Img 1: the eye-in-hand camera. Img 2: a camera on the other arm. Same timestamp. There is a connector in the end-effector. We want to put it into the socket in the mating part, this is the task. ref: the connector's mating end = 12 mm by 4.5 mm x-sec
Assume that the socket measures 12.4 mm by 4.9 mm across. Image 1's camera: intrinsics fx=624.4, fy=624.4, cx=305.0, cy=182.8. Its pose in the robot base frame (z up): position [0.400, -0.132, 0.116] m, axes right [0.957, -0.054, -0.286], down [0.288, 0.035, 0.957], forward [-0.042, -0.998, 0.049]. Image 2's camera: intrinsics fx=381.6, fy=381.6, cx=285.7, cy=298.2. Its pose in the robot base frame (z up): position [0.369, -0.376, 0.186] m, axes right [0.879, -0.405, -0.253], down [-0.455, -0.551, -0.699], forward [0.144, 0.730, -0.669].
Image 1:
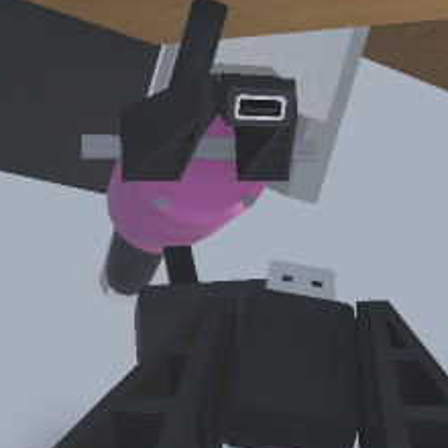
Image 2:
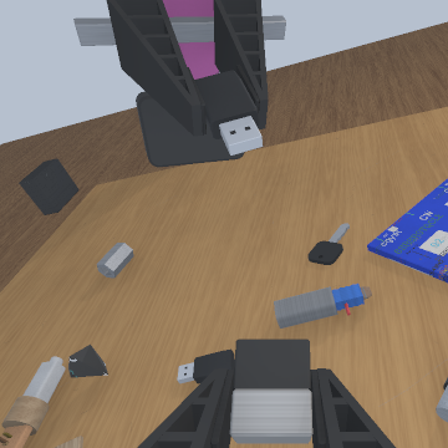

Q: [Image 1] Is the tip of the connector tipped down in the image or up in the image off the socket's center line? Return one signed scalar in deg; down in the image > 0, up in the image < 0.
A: 3
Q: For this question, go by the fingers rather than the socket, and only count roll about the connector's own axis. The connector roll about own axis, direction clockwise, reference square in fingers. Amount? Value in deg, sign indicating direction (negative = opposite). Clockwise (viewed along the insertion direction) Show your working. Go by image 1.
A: Across its tip, its midline runs from (268, 268) to (332, 280)
Square in the fingers, that would run from (268, 273) to (333, 275)
So it's rolled about 11° clockwise
Answer: 11
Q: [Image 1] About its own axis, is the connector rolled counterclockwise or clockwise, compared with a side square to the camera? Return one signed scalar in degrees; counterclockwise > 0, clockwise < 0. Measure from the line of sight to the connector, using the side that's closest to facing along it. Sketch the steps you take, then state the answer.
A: Across its tip, its midline runs from (268, 268) to (332, 280)
Square to the camera, that would run from (268, 272) to (333, 276)
So it's rolled about 7° clockwise
Answer: -7
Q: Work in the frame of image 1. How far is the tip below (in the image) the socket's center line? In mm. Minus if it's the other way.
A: 6.6
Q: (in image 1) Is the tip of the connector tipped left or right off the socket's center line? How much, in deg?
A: 20° right
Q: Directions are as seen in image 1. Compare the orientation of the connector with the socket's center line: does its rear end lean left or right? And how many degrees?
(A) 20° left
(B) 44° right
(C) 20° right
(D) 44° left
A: A
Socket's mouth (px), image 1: (260, 107)
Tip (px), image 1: (300, 274)
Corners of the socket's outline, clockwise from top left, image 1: (240, 98), (282, 100), (280, 116), (238, 115)
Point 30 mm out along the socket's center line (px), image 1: (293, 149)
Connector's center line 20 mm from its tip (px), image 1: (296, 343)
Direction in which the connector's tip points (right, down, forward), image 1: [0.03, -0.40, 0.91]
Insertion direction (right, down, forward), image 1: [-0.32, -0.43, 0.84]
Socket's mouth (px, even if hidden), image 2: (273, 347)
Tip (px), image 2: (246, 146)
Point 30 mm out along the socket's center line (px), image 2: (275, 256)
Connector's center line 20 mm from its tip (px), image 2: (229, 111)
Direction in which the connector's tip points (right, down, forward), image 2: [0.35, 0.81, -0.46]
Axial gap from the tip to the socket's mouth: 70.5 mm
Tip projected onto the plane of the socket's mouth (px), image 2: (231, 334)
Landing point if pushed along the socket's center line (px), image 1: (221, 134)
